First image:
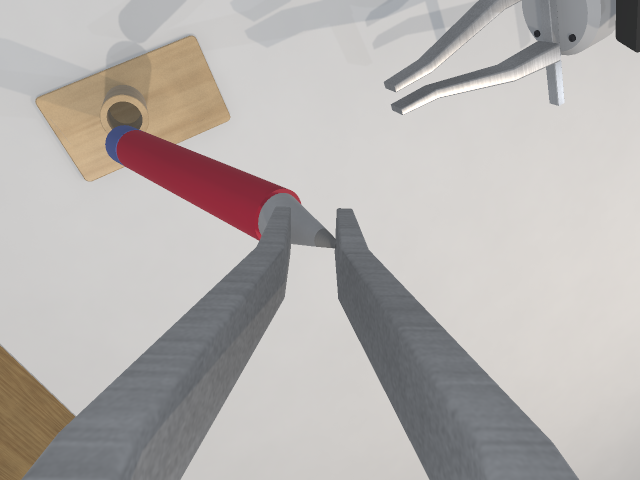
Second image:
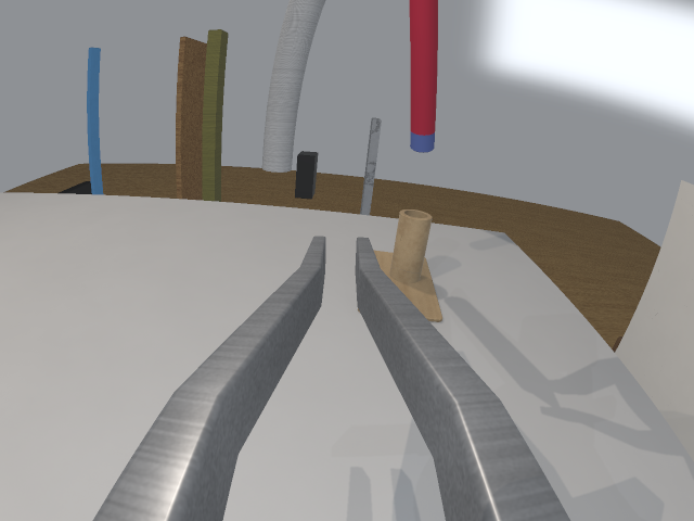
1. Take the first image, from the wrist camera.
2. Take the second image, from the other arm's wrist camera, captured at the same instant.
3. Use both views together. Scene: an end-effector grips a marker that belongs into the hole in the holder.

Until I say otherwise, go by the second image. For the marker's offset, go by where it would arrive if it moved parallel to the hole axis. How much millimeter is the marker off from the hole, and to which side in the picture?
3.6 mm to the left

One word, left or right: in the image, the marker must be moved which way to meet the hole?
right

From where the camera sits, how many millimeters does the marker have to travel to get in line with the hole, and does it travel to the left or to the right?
3.6 mm, to the right

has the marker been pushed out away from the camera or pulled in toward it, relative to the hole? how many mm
pushed out away from the camera, 1.1 mm

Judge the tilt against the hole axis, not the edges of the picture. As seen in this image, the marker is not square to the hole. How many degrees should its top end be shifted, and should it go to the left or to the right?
5 degrees, to the right

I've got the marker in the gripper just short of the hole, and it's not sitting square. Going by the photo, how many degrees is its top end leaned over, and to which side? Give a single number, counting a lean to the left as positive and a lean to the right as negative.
5°

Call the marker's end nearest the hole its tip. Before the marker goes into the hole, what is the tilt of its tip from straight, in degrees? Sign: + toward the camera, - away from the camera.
-21°

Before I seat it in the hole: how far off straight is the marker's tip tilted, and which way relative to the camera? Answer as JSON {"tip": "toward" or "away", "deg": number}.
{"tip": "away", "deg": 21}

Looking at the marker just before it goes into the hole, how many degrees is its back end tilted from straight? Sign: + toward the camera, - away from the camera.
+21°
